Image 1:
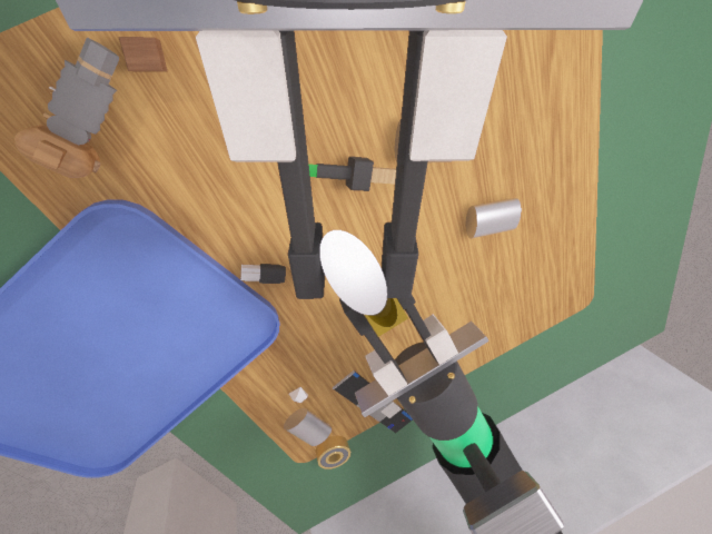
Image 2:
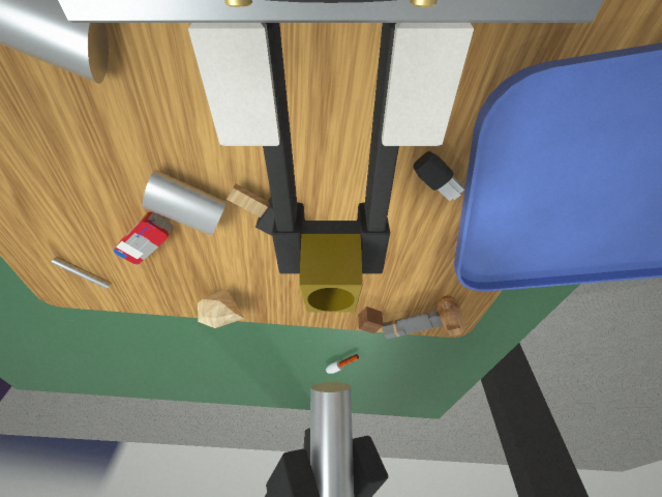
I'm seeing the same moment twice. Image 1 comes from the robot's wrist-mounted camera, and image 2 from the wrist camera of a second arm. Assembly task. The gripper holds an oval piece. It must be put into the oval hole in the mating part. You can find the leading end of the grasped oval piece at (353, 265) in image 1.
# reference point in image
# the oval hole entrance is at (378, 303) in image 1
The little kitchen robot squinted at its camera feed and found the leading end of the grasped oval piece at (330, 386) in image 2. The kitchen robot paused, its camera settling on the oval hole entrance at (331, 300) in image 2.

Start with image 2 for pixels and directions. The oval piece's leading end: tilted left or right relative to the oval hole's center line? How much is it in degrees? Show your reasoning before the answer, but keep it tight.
Leading end at (330, 386)
30 mm back along its center line: (331, 462)
If it were straight, that would be at (330, 465)
The difference has a component of 0.9 px right
At about 2.38 px/mm, that's 0.9 / 2.38 = 0.4 mm
Its back end leans asin(0.4 / 30) = 1° that way, so its leading end points left
Final answer: left, 1°

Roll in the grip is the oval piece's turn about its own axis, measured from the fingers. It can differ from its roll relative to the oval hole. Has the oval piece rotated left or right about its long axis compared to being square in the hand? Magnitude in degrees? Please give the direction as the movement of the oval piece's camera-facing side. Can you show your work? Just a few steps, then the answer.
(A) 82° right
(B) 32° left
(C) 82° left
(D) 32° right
Across its leading end, its midline runs from (310, 386) to (350, 386)
Square in the fingers, that would run from (313, 388) to (347, 384)
So it's rolled about 32° left
Final answer: B

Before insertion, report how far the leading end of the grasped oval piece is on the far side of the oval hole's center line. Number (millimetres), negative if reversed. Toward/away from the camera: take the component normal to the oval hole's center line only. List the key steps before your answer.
Image 2: leading end at (330, 386), oval hole at (331, 300)
Image 1: leading end at (353, 265), oval hole at (378, 303)
Let g be the gap along the axis, d the offset away from image 2's camera, and s the offset to the right in image 2
s ≈ 0.0 mm
In image 2 it looks 38.3 mm out along the axis: 0.96 g + 0.27 d = 38.3
In image 1 it looks -22.3 mm out along the axis: 0.33 g - 0.94 d + 0.04 s = -22.3
Solving: g = 30.2 mm, d = 34.3 mm
Final answer: 34.3

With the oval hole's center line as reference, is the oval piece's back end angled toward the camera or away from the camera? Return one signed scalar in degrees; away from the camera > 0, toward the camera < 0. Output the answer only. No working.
9

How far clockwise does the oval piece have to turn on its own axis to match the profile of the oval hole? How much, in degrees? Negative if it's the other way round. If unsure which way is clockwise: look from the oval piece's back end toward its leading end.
0
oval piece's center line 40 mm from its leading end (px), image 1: (353, 271)
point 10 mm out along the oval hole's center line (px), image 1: (381, 308)
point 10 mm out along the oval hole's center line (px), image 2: (331, 326)
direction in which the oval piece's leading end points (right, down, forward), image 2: [-0.01, -0.96, 0.28]
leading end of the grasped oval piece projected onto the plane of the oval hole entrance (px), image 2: (330, 320)
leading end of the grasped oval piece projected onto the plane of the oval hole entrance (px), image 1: (348, 256)
